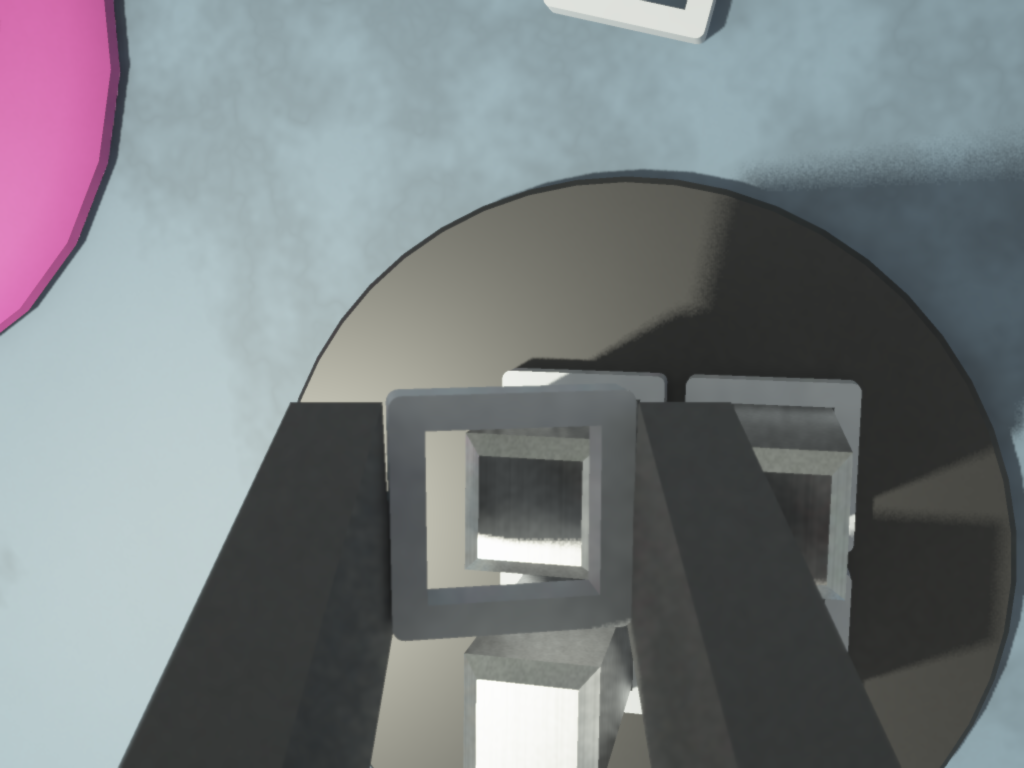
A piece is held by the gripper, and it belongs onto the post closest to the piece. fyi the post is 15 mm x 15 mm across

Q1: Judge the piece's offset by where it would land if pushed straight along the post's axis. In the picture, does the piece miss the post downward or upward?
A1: It misses upward in the picture.
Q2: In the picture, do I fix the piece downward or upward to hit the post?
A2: Fix it downward in the picture.
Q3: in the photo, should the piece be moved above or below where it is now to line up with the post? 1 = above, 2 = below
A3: 2
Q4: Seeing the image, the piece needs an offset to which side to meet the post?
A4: The left
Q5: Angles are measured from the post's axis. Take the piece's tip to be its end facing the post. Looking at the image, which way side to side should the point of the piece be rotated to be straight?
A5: Right
